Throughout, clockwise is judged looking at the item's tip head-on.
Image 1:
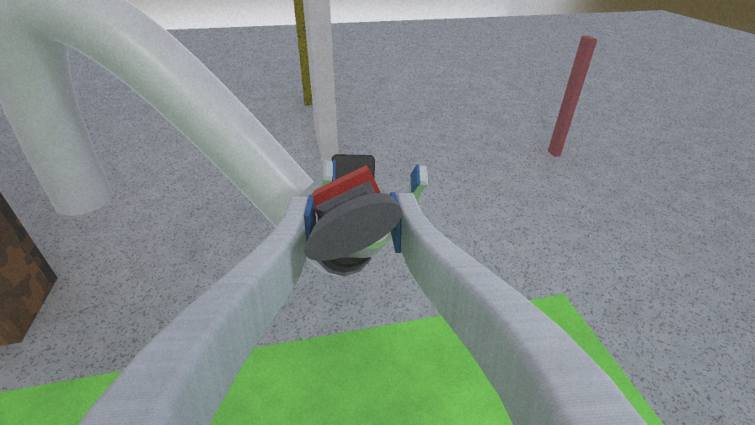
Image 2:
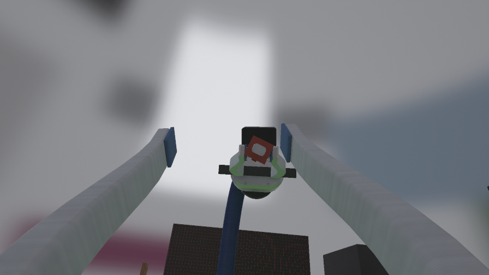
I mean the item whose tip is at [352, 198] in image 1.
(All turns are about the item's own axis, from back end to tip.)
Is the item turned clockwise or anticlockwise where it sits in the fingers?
clockwise
